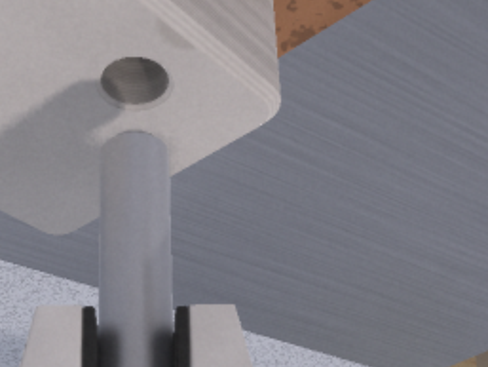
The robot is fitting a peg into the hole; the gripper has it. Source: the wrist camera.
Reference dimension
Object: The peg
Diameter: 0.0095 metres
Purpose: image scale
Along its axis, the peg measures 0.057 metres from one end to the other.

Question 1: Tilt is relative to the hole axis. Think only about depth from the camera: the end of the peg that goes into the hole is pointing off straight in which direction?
Toward the camera
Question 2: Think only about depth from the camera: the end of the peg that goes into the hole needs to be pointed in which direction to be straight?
Away from the camera
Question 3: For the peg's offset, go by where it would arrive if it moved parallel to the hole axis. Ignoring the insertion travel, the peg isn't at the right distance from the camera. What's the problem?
It's too close to the camera.
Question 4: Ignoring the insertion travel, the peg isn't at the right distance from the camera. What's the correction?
Move it farther from the camera.
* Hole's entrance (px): (134, 85)
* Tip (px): (134, 143)
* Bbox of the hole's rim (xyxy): [100, 60, 168, 107]
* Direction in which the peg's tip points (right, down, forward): [-0.01, -0.93, 0.37]
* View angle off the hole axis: 48°
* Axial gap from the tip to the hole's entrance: 11 mm
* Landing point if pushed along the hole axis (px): (135, 79)
